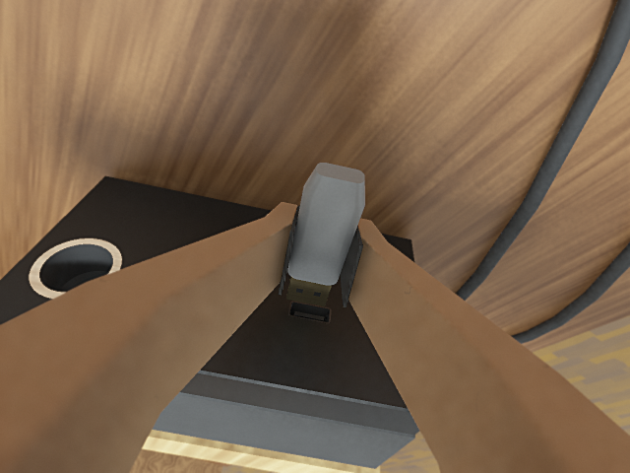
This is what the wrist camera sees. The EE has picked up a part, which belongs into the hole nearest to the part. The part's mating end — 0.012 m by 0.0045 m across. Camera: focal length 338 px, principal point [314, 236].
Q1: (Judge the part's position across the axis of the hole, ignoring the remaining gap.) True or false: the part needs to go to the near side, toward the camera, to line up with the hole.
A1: True
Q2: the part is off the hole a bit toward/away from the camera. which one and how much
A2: away, 0.7 mm
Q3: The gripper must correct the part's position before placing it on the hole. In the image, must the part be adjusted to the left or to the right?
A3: To the right
